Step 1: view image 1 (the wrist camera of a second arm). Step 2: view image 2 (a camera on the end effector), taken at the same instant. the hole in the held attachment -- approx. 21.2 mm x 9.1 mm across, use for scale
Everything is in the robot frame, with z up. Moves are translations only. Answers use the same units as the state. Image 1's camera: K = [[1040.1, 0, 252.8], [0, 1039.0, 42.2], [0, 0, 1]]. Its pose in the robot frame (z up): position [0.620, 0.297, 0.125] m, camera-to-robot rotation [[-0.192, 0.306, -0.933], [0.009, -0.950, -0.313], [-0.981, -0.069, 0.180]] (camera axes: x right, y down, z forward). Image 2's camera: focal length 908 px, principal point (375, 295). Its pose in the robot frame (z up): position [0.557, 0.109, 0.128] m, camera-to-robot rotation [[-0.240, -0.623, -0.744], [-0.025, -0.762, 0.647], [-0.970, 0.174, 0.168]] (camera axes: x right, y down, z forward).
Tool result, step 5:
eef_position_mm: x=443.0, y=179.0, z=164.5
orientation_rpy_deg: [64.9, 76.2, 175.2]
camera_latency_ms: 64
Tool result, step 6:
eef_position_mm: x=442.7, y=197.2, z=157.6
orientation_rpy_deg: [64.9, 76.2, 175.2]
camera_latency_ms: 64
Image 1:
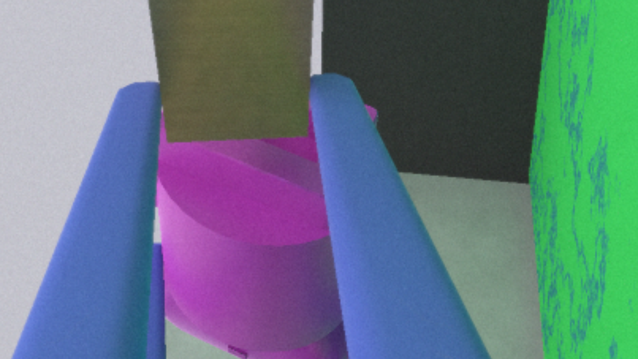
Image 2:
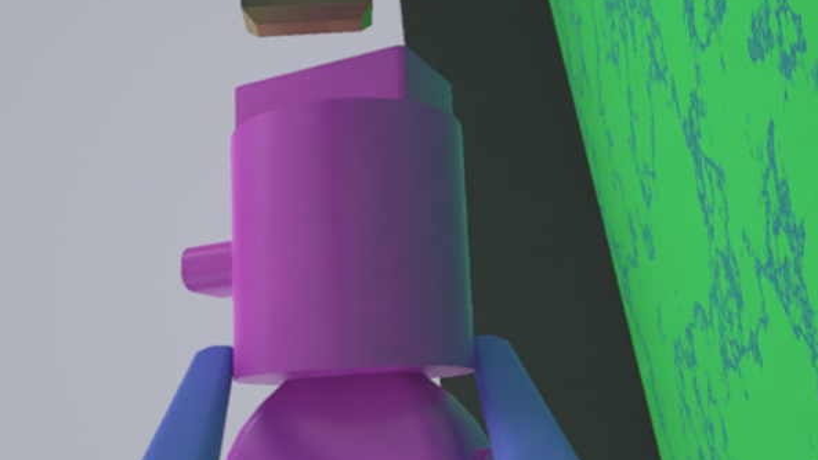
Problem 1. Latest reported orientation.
[64.9, 76.2, 175.2]
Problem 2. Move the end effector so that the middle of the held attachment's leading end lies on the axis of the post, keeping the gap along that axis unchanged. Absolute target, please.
x=449.2, y=193.6, z=161.0
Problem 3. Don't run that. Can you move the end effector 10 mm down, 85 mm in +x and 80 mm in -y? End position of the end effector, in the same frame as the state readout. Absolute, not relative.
x=527.7, y=117.2, z=147.6
